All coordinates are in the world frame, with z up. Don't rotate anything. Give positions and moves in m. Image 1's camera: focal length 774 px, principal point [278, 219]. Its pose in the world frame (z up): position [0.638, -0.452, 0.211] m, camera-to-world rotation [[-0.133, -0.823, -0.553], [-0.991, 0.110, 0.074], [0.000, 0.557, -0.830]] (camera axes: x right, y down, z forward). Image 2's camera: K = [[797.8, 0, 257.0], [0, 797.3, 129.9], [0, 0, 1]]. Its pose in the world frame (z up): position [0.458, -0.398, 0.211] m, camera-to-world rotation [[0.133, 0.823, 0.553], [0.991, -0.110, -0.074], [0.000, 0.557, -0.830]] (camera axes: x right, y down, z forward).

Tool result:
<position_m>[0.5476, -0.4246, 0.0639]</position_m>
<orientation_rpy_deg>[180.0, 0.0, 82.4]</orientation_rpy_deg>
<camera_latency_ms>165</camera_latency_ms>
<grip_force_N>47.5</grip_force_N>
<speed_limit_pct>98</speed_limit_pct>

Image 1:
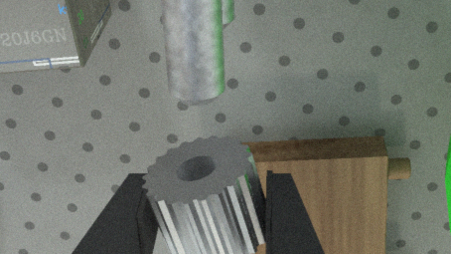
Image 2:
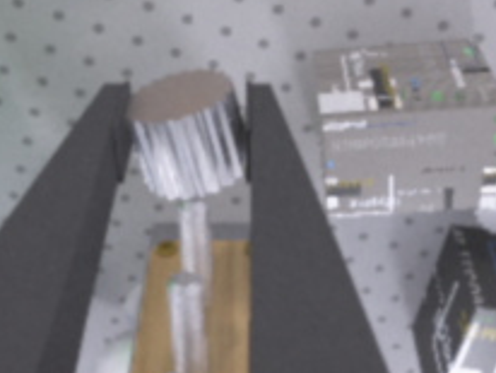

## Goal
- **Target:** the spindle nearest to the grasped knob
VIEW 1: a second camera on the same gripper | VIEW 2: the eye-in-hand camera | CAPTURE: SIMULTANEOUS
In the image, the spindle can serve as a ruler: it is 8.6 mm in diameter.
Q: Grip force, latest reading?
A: 47.5 N
